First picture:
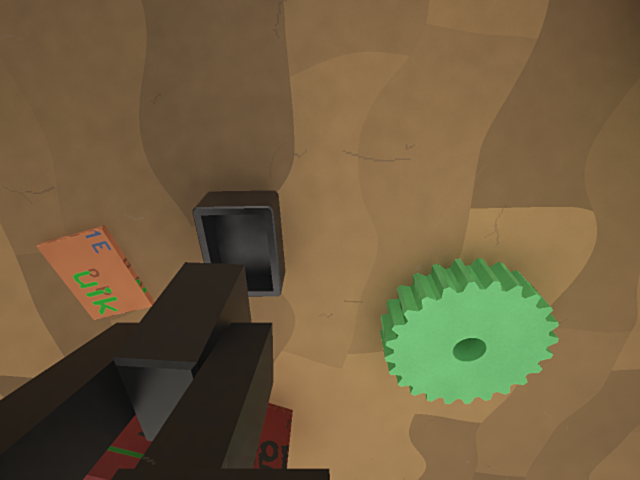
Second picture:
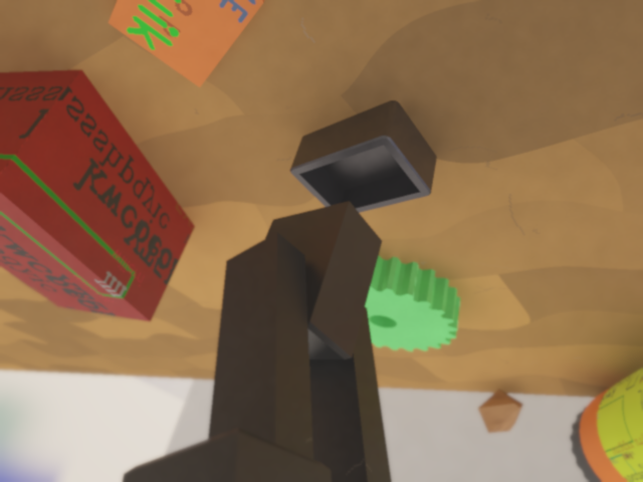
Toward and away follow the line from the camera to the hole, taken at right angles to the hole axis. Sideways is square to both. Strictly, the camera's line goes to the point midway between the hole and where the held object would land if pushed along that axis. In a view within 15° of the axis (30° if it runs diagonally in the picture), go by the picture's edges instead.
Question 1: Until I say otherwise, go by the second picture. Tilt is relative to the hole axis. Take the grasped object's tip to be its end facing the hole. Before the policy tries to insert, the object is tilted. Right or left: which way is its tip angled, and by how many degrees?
Right, 2.2 degrees

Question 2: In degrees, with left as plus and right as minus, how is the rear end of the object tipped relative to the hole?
+2.2°

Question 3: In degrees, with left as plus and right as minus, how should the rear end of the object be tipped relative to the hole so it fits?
-2.2°

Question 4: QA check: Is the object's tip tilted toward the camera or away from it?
The tip is tilted 2.0° away from the camera.

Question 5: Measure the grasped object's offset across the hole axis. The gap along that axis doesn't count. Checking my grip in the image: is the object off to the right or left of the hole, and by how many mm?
Left, 4.4 mm

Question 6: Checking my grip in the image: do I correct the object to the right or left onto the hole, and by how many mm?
Right, 4.4 mm

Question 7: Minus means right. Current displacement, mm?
4.4 mm

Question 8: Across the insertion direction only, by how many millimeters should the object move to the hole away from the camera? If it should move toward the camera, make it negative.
-1.8 mm

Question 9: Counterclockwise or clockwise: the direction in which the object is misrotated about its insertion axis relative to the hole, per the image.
clockwise
